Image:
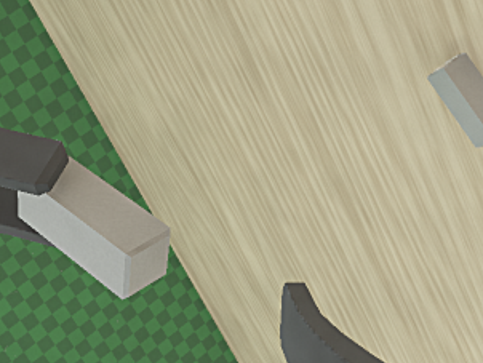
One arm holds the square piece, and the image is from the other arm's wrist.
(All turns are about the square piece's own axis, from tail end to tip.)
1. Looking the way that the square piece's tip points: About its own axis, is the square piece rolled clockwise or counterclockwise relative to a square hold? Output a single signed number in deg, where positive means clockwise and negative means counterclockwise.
-18.0
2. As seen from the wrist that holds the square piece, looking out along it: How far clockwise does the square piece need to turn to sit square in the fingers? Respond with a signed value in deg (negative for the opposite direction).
18.0
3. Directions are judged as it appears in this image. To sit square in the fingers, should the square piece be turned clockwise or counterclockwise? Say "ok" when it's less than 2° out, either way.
counterclockwise
